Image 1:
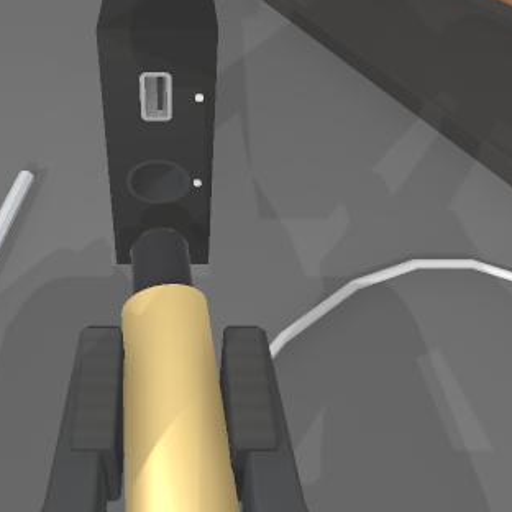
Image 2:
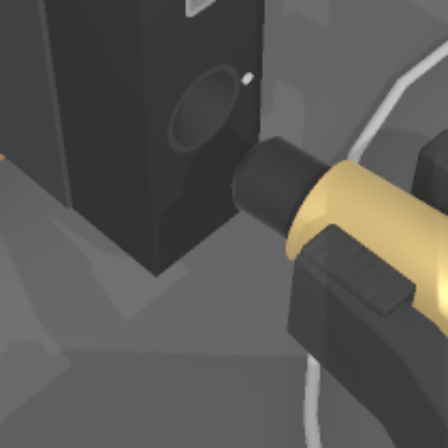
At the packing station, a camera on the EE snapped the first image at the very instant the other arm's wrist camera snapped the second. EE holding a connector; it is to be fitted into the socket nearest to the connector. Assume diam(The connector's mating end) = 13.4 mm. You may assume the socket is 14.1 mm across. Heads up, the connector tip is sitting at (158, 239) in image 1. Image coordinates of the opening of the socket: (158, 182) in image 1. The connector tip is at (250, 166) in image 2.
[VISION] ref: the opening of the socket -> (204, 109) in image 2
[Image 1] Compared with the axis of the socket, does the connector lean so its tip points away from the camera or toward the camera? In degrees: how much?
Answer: Toward, 1°
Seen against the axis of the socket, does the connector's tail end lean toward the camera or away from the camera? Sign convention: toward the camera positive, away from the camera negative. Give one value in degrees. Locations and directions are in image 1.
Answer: -1
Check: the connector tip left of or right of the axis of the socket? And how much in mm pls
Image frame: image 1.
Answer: Right, 0.3 mm
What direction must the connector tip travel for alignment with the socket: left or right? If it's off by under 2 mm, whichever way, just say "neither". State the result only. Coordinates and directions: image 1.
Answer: neither
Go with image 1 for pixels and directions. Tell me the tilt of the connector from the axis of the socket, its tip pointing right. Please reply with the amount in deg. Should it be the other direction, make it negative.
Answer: -6
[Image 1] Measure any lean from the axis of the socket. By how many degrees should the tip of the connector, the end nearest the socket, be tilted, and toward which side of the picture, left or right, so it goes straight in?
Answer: 6° to the right
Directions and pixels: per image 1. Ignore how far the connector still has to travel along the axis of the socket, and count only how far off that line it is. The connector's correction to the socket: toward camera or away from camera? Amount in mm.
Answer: Toward camera, 6.0 mm.
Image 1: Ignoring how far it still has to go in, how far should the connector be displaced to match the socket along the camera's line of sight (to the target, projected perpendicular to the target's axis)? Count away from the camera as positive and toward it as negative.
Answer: -6.0 mm
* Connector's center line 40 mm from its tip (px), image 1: (180, 496)
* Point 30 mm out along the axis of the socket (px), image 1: (155, 324)
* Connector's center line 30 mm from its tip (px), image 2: (407, 262)
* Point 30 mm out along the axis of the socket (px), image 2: (345, 210)
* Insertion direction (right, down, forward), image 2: [-0.67, -0.56, 0.49]
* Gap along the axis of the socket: 10.3 mm
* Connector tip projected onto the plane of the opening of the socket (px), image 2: (204, 134)
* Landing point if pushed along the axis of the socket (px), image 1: (159, 198)
